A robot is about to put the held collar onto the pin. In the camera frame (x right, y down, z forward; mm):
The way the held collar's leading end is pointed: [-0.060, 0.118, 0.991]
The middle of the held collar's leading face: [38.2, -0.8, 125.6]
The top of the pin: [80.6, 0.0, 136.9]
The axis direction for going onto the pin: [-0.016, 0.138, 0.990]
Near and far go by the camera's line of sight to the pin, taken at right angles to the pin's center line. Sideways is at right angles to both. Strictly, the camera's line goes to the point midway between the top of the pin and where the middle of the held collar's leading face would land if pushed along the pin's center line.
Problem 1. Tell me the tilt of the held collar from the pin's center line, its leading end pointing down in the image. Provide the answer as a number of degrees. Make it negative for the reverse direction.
-2
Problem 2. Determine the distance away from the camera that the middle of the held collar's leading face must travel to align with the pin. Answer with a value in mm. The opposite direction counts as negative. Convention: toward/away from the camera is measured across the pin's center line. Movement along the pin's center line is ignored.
+41.0
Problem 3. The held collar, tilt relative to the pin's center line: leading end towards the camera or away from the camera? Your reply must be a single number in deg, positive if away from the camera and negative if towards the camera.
-2
